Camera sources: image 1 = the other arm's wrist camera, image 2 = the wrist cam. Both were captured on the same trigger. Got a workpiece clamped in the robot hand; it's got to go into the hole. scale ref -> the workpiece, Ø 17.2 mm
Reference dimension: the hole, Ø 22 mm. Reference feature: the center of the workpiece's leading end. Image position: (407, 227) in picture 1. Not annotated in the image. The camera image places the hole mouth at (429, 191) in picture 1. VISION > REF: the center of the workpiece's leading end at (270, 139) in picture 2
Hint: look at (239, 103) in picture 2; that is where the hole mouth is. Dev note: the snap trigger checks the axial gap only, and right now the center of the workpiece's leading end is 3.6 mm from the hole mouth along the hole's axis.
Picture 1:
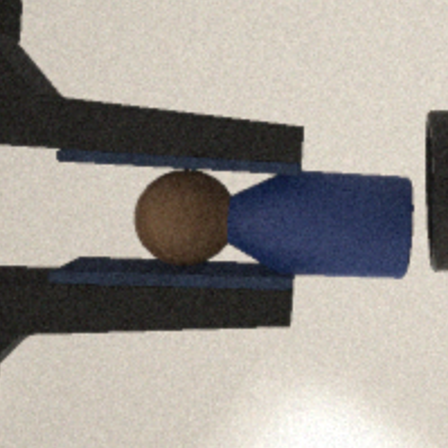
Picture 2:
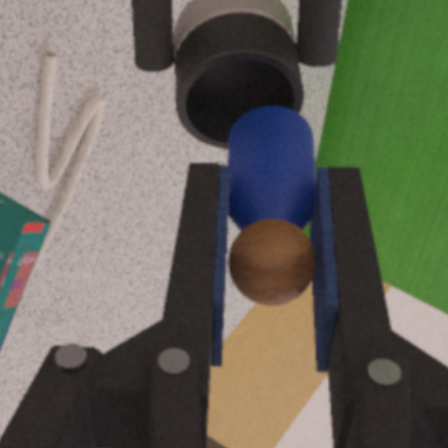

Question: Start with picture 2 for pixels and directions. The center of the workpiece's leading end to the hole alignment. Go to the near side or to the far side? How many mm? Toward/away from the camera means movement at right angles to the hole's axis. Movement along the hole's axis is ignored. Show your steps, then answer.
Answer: Picture 2: leading end at (270, 139), hole at (239, 103)
Picture 1: leading end at (407, 227), hole at (429, 191)
Let g be the gap along the axis, d the offset away from picture 2's camera, and s the offset to the right in picture 2
s ≈ 5.4 mm
In picture 2 it looks 7.9 mm out along the axis: 0.65 g + 0.76 d - 0.02 s = 7.9
In picture 1 it looks 3.9 mm out along the axis: 1.0 g + 0.05 d = 3.9
Solving: g = 3.5 mm, d = 7.5 mm
=> Near side, 7.5 mm
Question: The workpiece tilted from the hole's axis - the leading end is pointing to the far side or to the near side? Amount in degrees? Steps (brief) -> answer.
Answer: If it were straight, the workpiece would be seen about 43° from end-on
It's seen about 38° from end-on
Its back end leans 43 - 38 = 5° to the near side, so its leading end points to the far side
=> Far side, 5°
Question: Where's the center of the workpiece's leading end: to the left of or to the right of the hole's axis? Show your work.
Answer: Leading end at (270, 139), hole at (239, 103)
Gap along the axis ≈ 3.6 mm
Pushed straight in, it lands at (269, 127)
Its miss has a component of 26.6 px right
Scale that way ≈ 4.94 px/mm
Offset = 26.6 / 4.94 = 5.4 mm
=> Right
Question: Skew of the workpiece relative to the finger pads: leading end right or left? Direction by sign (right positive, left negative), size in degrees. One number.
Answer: 0
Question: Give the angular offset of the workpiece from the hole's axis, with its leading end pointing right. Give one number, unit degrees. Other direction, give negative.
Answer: 4
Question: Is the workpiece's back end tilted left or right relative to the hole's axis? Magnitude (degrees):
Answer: Left, 4°
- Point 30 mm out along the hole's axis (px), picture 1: (237, 196)
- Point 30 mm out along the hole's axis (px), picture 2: (250, 213)
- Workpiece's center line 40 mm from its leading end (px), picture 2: (271, 281)
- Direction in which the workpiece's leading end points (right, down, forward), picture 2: [0.09, -0.72, 0.69]
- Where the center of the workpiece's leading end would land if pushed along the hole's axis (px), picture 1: (428, 226)
